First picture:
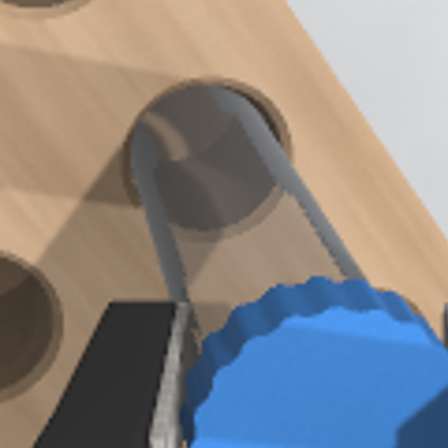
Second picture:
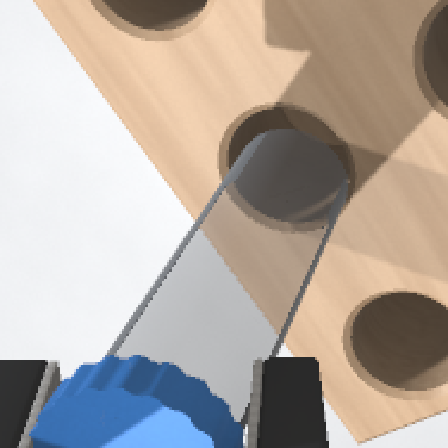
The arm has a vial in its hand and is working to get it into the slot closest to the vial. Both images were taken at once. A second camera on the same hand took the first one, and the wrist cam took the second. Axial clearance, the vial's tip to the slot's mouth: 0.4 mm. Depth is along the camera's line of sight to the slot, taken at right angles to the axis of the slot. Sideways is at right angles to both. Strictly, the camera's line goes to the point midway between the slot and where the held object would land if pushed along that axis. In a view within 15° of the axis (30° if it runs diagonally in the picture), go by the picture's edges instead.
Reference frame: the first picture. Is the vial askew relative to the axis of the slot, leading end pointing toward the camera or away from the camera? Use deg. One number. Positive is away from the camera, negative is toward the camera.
0

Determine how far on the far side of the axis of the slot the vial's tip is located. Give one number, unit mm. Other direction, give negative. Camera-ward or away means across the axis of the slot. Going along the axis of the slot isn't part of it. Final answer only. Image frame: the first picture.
-2.5

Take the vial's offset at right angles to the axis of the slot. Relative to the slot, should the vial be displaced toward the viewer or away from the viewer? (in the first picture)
Away from the viewer

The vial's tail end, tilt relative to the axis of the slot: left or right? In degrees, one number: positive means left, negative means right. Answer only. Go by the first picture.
+1

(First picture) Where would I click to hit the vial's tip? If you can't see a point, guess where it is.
(200, 151)

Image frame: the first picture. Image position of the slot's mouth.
(208, 161)

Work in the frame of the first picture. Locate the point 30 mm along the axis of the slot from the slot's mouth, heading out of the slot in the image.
(240, 218)

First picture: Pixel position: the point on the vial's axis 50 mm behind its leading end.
(250, 259)

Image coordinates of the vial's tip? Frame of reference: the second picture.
(292, 179)

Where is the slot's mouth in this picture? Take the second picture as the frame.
(286, 170)

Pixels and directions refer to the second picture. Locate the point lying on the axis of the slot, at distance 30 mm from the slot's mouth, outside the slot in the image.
(246, 235)

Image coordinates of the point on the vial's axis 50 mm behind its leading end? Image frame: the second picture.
(228, 297)

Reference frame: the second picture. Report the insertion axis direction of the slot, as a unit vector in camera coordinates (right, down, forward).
[0.23, -0.51, 0.83]

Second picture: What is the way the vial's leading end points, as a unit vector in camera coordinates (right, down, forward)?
[0.21, -0.51, 0.84]

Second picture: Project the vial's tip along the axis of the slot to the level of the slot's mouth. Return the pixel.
(292, 179)

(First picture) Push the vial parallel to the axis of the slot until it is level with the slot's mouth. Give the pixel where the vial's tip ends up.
(199, 150)
